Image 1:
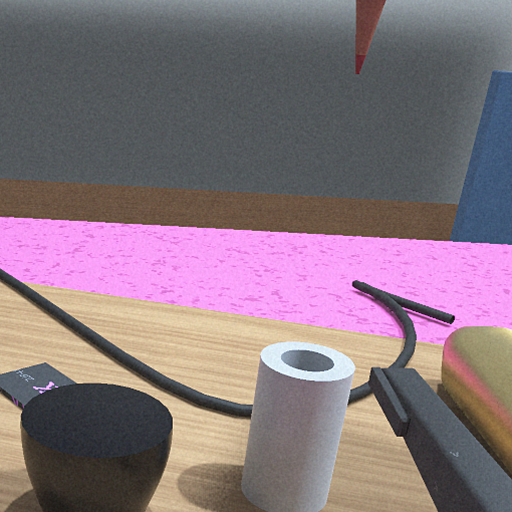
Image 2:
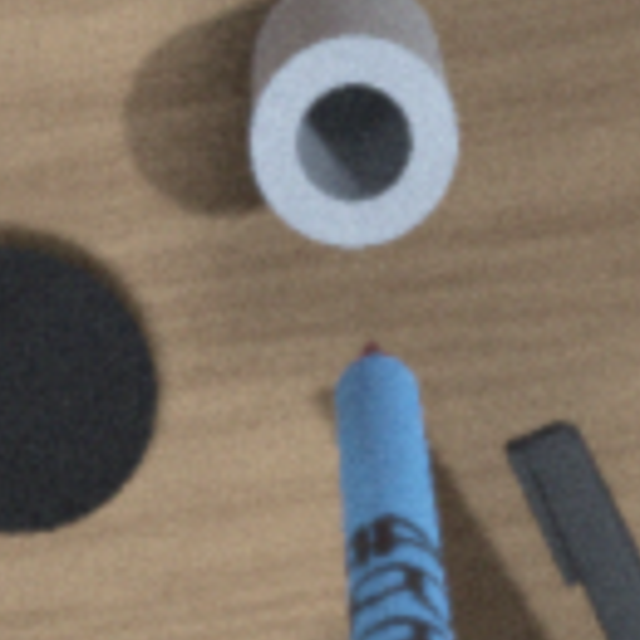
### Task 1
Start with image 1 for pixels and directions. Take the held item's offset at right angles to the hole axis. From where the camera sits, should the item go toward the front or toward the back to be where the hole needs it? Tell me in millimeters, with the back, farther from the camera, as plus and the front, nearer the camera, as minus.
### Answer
+2 mm

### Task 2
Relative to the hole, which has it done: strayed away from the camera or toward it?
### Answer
toward

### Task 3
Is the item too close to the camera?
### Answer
Yes.
